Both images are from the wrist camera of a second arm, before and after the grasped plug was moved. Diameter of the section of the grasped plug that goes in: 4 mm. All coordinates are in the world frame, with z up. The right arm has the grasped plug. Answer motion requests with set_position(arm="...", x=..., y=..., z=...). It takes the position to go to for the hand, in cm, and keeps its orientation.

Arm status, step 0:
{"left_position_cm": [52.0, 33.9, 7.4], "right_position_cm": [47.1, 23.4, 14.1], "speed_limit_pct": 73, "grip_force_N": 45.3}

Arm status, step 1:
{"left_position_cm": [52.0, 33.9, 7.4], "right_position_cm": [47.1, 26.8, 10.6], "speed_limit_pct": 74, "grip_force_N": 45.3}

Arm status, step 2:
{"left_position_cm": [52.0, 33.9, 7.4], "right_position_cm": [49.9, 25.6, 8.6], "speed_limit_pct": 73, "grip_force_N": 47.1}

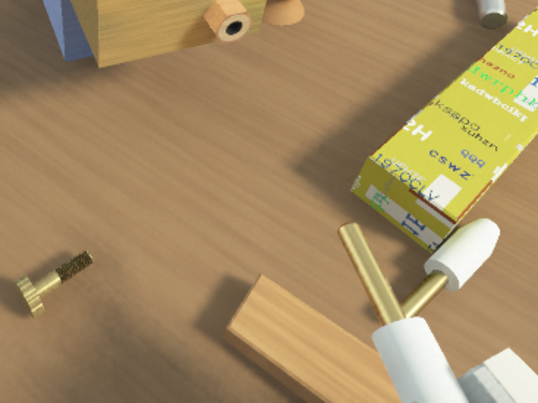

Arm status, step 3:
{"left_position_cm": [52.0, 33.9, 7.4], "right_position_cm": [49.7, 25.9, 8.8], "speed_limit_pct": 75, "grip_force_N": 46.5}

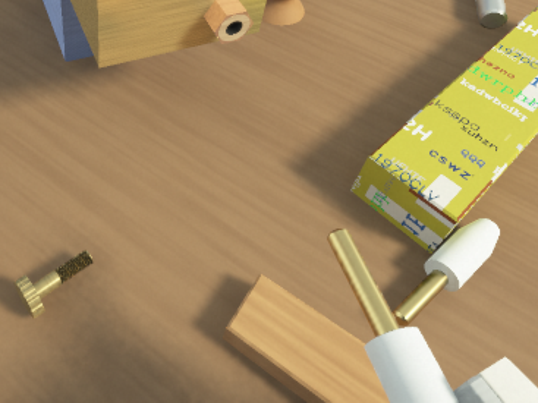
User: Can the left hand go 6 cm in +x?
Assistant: set_position(arm="left", x=58.0, y=33.9, z=7.4)

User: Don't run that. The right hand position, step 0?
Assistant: [47.1, 23.4, 14.1]
